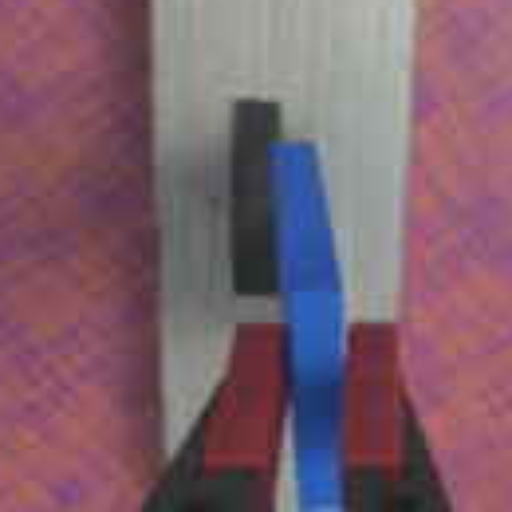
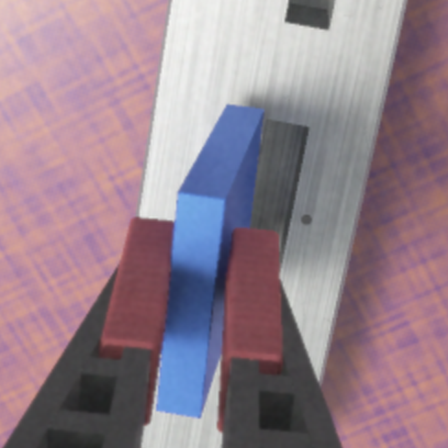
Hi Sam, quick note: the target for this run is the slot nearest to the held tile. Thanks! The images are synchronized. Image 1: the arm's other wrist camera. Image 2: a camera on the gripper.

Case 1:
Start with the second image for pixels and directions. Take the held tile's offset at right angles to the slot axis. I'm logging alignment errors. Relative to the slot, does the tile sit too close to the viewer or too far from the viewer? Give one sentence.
It sits too close to the viewer.

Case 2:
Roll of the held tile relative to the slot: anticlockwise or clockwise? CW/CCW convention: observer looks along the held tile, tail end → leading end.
anticlockwise

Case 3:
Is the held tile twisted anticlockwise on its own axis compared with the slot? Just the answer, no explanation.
yes

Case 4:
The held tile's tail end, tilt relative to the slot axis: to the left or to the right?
left

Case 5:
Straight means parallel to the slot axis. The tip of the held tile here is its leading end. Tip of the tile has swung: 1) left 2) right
2

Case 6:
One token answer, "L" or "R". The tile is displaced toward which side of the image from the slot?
L

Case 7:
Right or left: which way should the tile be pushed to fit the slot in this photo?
It should be pushed to the right.

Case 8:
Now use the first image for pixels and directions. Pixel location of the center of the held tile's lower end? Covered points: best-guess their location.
(297, 240)

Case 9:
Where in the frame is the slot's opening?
(255, 201)

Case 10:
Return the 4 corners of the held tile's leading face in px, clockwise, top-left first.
(271, 143), (314, 141), (321, 328), (281, 331)

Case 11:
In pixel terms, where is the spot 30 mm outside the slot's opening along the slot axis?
(246, 294)

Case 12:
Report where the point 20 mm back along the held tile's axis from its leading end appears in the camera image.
(306, 304)

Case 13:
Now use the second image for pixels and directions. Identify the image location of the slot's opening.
(270, 212)

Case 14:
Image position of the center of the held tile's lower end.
(235, 197)

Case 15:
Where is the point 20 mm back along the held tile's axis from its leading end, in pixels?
(217, 239)

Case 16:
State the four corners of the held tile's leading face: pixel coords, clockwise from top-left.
(226, 103), (264, 108), (242, 286), (207, 280)

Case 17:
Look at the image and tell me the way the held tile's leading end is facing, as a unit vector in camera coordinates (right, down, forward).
[0.13, -0.28, 0.95]

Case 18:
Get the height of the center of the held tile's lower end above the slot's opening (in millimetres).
5.5

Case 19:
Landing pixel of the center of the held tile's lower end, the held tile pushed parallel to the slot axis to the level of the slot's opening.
(237, 186)

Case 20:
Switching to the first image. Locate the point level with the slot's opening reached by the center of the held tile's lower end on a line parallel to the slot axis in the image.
(298, 224)

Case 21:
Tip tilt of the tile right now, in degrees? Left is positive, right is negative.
+4°

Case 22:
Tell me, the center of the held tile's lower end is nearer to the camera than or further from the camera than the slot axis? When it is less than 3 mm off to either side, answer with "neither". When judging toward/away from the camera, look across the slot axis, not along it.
further

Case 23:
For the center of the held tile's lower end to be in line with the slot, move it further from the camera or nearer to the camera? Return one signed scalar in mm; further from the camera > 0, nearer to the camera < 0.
-3.7
